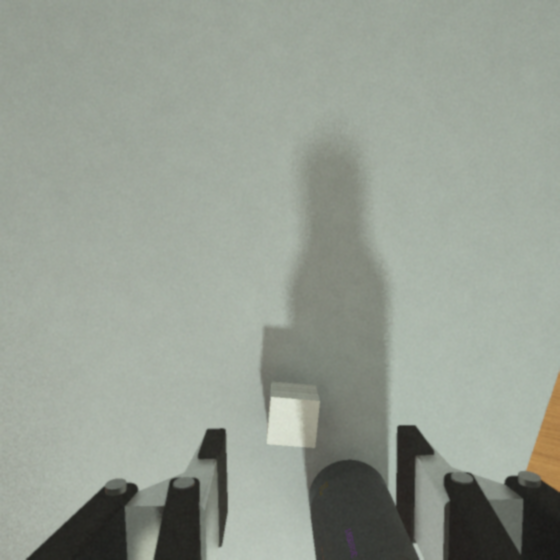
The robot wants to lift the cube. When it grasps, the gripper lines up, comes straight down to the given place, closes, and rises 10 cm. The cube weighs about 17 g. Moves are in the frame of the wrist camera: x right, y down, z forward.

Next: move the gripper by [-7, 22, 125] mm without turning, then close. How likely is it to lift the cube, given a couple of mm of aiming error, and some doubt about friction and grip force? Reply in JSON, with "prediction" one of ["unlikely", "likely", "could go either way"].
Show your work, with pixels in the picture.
Open fingertips: [240, 417] and [328, 415]
Their height above the table: 16 mm
Way in: clear.
The fingers overlap it by 11 mm from their tips.
Width at the pads: 26 mm
Once gripped, the pads press on it head-on.
Weight: about 17 g
Center of mass: [292, 413], 2 mm horizontally from the middle of where it's gripped
The pads can hold that.
Answer: {"prediction": "likely"}

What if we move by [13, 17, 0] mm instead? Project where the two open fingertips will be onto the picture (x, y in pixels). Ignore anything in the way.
[272, 528] and [441, 525]

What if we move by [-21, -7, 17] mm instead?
[168, 428] and [318, 426]

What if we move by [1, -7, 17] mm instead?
[236, 428] and [386, 425]
